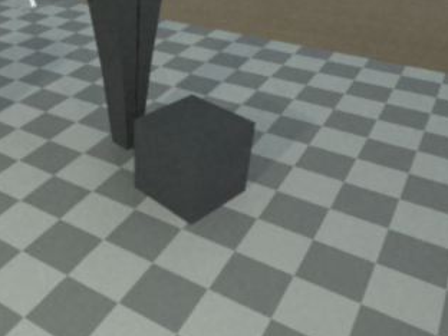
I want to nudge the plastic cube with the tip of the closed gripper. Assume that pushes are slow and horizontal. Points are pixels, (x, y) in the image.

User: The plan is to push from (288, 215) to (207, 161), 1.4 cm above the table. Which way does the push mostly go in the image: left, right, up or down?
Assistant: left

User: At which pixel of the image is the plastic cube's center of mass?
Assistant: (191, 156)

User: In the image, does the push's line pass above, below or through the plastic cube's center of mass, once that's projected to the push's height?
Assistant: Above it

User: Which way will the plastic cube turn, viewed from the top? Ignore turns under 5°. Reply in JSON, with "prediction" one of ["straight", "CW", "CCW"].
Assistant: {"prediction": "CCW"}
